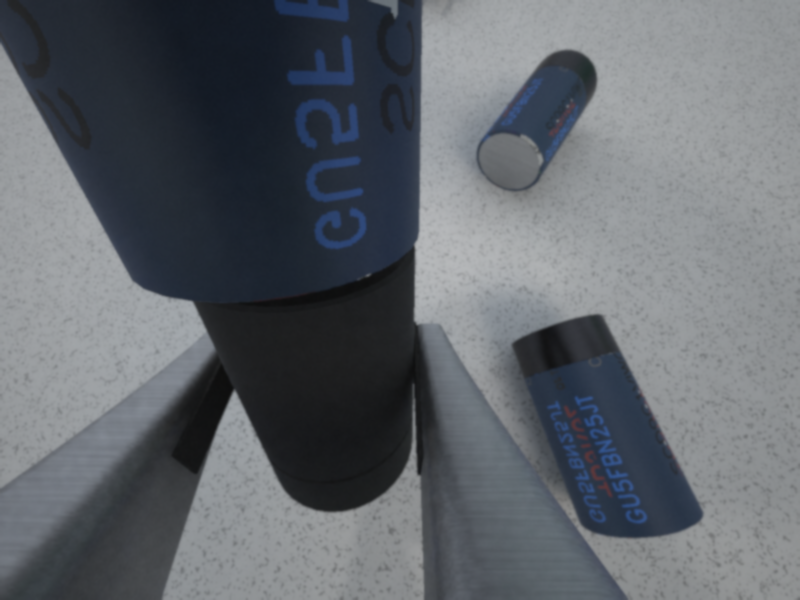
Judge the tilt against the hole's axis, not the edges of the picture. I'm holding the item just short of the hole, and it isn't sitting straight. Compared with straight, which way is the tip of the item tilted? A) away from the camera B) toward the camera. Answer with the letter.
B
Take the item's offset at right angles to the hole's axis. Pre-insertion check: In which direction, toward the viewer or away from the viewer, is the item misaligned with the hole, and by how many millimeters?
Toward the viewer, 11.0 mm
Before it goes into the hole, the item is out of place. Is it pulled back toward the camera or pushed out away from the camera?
Pulled back
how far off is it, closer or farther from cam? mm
closer, 11.0 mm
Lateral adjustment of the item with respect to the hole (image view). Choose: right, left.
Right
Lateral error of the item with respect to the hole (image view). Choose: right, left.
Left
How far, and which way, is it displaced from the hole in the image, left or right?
2.1 mm left
